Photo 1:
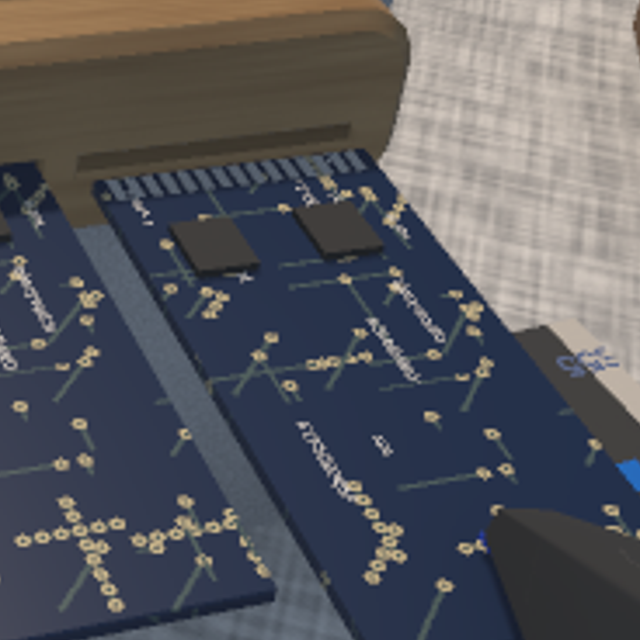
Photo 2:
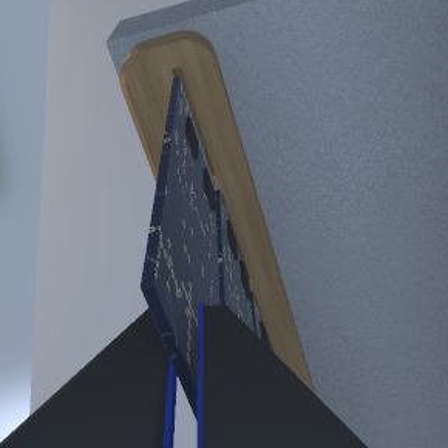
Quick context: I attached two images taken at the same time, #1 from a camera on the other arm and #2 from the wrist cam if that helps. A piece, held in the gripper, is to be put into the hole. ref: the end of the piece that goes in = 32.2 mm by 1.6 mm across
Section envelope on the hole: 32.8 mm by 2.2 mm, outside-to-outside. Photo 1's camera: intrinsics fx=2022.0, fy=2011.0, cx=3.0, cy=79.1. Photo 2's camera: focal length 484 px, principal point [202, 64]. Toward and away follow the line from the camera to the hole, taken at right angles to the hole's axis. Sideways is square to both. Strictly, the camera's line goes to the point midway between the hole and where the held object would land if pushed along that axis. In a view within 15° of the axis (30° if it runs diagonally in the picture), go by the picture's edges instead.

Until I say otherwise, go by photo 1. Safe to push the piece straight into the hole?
Yes. It's lined up and straight, so guide it straight in.
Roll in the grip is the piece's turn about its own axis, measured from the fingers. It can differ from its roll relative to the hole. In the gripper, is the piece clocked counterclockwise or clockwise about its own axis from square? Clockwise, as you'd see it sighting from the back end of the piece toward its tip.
counterclockwise
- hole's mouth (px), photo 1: [218, 150]
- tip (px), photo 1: [230, 169]
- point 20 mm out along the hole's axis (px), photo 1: [296, 260]
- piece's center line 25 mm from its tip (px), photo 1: [330, 314]
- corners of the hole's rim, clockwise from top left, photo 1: [80, 158], [353, 125], [350, 141], [78, 175]
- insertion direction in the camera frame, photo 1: [-0.31, -0.54, 0.78]
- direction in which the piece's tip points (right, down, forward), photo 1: [-0.31, -0.54, 0.78]
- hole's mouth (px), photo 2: [194, 125]
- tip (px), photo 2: [194, 132]
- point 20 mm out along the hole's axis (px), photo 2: [193, 165]
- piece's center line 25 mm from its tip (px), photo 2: [193, 189]
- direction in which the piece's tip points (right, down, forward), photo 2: [0.00, -0.33, 0.94]
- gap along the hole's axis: 4 mm
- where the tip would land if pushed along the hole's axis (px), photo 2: [195, 126]
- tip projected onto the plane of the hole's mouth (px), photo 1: [216, 150]
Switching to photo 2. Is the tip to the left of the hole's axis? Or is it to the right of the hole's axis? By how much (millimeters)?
0 mm
